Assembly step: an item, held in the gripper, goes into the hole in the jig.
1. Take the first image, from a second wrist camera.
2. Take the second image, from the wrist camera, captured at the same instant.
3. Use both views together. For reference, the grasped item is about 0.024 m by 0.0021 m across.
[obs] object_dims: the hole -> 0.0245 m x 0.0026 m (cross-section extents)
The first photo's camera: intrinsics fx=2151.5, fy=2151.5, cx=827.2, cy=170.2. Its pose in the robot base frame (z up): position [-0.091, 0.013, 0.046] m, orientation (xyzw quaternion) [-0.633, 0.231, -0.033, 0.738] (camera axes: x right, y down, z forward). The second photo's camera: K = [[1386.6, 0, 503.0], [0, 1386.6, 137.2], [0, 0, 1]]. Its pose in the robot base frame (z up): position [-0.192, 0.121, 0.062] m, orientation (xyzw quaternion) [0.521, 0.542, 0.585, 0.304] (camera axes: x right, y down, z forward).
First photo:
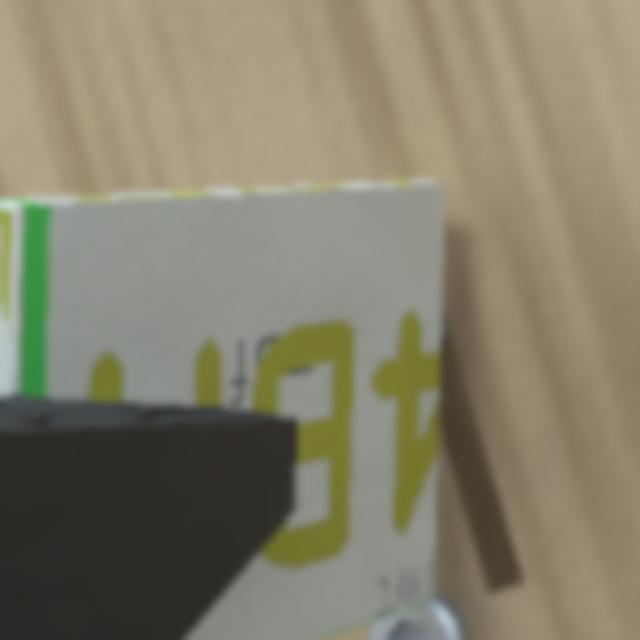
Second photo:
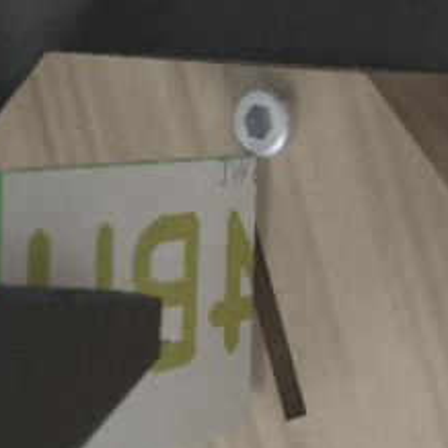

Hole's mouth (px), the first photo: [447, 387]
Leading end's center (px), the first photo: [425, 390]
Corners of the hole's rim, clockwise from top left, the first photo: [369, 194], [406, 181], [525, 585], [488, 596]
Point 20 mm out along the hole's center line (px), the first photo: [242, 433]
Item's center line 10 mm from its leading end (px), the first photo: [313, 412]
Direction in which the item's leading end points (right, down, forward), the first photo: [0.42, -0.02, 0.91]
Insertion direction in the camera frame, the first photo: [0.34, -0.02, 0.94]
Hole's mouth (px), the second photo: [261, 286]
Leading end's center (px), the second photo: [244, 290]
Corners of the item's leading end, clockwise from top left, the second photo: [238, 154], [257, 156], [249, 425], [230, 422]
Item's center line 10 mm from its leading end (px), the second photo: [172, 305]
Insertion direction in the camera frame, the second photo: [0.50, -0.03, 0.86]
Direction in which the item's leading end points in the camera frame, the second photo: [0.42, -0.02, 0.91]
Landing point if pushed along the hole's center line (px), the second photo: [261, 286]
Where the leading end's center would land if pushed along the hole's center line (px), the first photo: [446, 386]
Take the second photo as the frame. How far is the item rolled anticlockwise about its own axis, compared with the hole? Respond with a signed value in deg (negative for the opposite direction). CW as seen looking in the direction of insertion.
-21
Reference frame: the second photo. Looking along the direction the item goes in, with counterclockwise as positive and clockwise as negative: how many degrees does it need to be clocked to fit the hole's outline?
21°
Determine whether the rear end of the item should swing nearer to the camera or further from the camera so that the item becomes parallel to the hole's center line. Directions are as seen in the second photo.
Further
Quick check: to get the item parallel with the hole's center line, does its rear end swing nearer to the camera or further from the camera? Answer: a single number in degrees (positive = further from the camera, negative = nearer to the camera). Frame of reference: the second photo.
5
